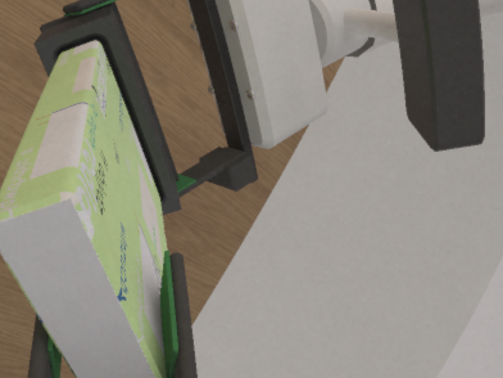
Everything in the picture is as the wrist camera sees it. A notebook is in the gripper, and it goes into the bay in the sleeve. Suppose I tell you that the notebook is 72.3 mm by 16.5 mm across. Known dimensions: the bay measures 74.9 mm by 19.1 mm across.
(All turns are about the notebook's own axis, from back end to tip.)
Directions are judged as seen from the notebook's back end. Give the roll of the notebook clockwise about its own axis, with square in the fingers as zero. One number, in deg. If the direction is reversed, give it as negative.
-21
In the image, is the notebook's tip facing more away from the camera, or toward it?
away
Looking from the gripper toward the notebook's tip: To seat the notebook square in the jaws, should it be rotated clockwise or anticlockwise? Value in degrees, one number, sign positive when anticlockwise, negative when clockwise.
-21
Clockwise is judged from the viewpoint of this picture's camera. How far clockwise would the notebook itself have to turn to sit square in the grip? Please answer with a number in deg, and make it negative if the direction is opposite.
21
